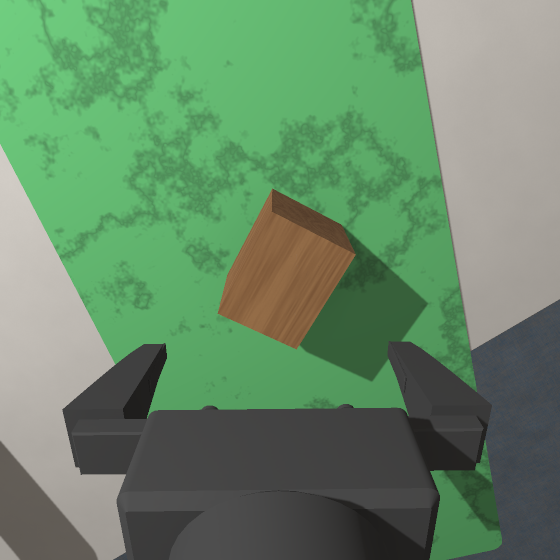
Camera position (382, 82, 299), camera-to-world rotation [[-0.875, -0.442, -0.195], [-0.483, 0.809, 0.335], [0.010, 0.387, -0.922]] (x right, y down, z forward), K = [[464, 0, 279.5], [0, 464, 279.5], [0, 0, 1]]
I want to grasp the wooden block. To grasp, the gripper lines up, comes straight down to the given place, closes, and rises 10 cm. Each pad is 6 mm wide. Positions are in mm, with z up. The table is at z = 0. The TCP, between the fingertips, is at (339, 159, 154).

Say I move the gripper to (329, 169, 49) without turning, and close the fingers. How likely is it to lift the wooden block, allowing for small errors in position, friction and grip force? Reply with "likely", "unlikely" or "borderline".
likely

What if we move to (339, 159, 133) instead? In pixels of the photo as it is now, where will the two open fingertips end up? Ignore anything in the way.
(177, 323) and (376, 321)

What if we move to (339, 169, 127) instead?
(169, 336) and (359, 334)

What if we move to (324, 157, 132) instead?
(213, 333) and (408, 331)

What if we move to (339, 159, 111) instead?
(187, 300) and (366, 298)

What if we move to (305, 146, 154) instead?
(268, 362) and (486, 360)

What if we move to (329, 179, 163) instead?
(163, 418) and (384, 416)

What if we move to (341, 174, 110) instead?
(170, 324) and (344, 322)
